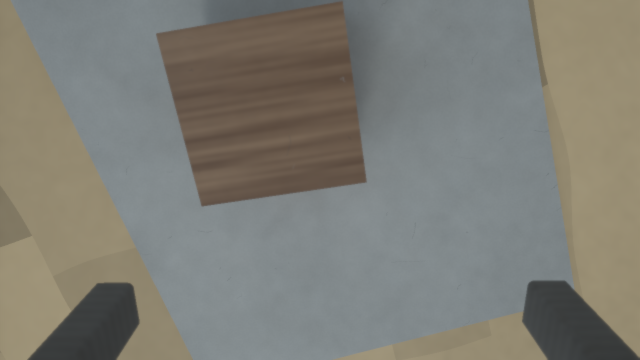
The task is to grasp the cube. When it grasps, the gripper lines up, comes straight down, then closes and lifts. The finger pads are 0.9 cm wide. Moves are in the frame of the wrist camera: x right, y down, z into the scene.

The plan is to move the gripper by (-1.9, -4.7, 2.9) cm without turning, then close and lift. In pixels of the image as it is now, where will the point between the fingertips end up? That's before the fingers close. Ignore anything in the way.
(266, 123)

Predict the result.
The fingers miss it, and close on air.

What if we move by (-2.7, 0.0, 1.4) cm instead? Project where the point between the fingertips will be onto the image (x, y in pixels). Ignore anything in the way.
(232, 288)
